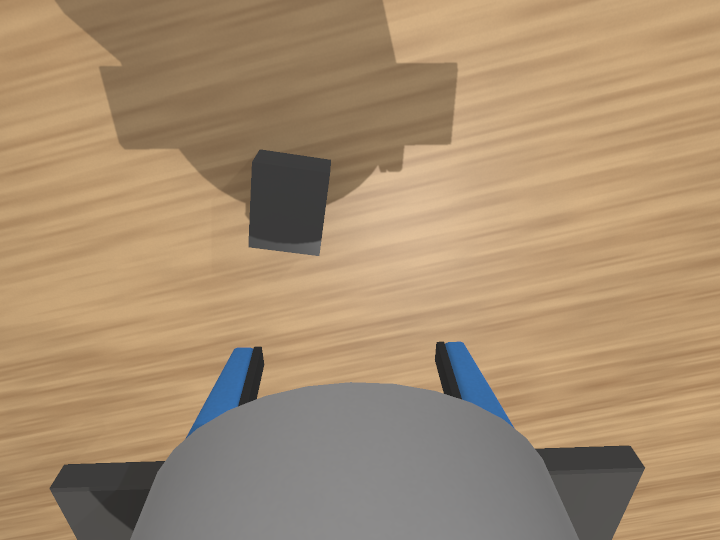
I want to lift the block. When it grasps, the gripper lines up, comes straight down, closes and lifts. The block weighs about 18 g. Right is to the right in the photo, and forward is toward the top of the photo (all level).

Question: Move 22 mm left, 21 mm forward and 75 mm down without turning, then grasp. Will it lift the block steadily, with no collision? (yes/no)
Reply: yes

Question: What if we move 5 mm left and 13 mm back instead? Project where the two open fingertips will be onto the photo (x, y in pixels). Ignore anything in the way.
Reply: (251, 387) and (416, 382)

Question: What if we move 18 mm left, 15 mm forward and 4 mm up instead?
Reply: (189, 323) and (378, 319)

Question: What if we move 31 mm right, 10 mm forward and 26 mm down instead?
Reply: (365, 278) and (516, 274)

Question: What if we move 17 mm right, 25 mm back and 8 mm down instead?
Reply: (325, 394) and (474, 390)
